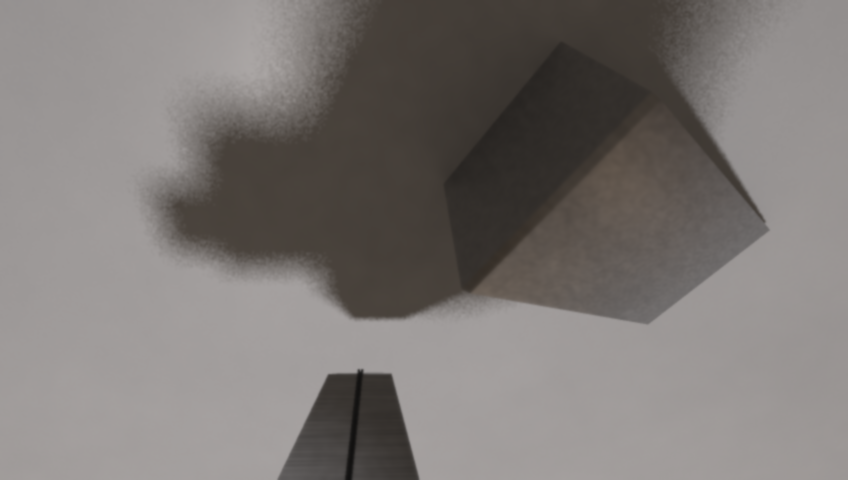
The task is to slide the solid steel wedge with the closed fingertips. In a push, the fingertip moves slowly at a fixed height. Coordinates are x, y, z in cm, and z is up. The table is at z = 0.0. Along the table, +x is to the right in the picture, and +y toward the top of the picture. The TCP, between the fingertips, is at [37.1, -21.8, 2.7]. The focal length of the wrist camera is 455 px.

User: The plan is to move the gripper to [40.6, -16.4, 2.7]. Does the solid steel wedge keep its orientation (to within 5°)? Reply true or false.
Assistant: false
